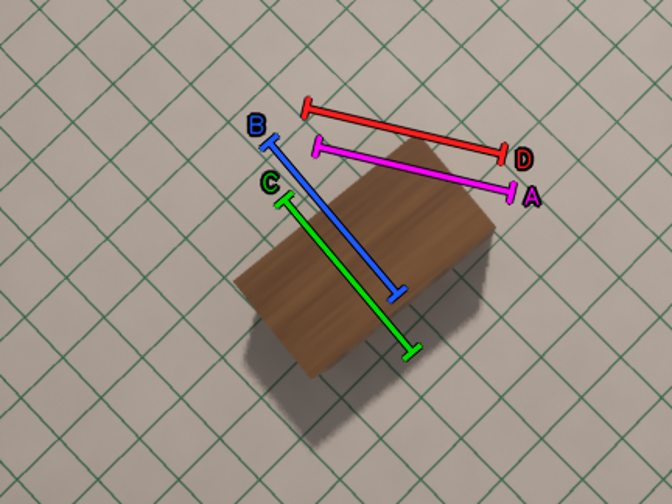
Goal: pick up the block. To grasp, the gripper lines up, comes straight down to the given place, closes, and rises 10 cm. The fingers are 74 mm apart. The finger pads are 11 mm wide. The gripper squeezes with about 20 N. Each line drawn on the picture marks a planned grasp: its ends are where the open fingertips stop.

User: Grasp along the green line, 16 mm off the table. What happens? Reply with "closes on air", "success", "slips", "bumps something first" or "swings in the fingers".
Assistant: success
